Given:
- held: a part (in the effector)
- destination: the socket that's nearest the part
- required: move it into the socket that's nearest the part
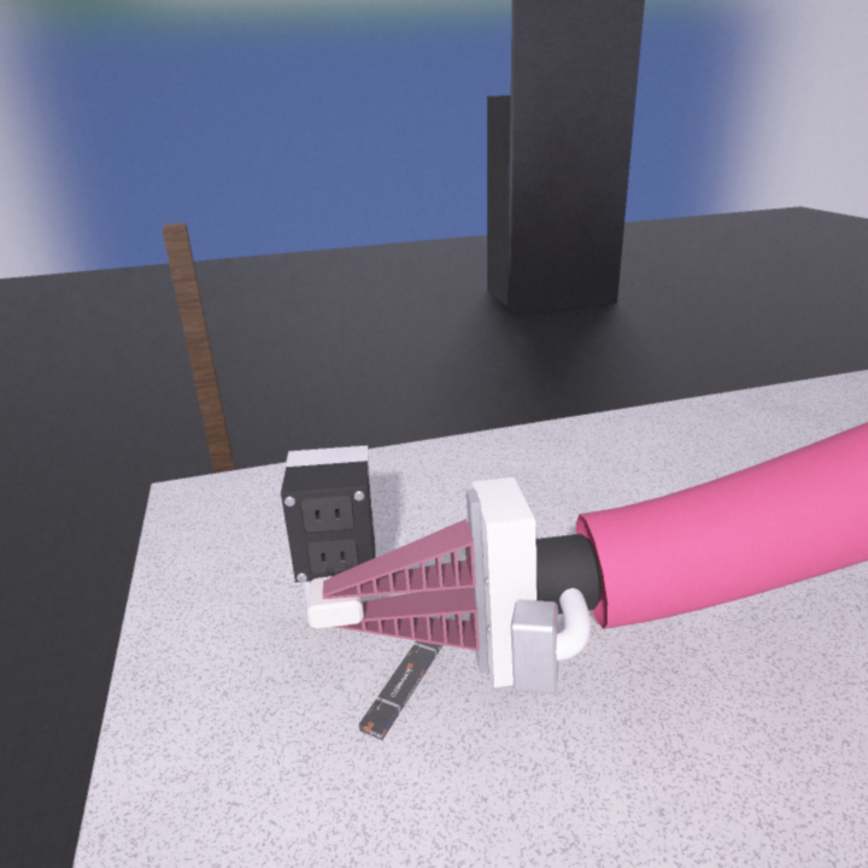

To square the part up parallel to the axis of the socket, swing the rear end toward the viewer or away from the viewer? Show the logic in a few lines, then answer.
If it were straight, the part would be seen about 38° from end-on
It's seen about 34° from end-on
Its rear end leans 38 - 34 = 4° toward the viewer, so its tip points away from the viewer
Answer: Away
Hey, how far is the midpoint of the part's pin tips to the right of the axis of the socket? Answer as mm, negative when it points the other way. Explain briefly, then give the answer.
Tip at [337, 569], socket at [333, 557]
Gap along the axis ≈ 11.0 mm
Pushed straight in, it lands at [338, 559]
Its miss has a component of 5.1 px to the right
Scale that way ≈ 1.53 px/mm
Offset = 5.1 / 1.53 = 3.3 mm
Answer: 3.3
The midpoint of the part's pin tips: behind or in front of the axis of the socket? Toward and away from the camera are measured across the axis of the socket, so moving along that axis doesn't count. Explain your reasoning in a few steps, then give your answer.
Tip at [337, 569], socket at [333, 557]
Gap along the axis ≈ 11.0 mm
Pushed straight in, it lands at [338, 559]
Its miss has a component of 2.0 px away from the viewer
Scale that way ≈ 1.23 px/mm
Offset = 2.0 / 1.23 = 1.6 mm
Answer: Behind
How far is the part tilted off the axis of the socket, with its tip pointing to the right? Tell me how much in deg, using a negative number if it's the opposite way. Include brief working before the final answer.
Tip at [337, 569]
30 mm back along its center line: [336, 597]
If it were straight, that would be at [335, 601]
The difference has a component of 0.3 px to the right
At about 1.66 px/mm, that's 0.3 / 1.66 = 0.2 mm
Its rear end leans asin(0.2 / 30) = 0° that way
Answer: 0
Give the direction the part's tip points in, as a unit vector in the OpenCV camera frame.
[-0.11, -0.38, 0.92]
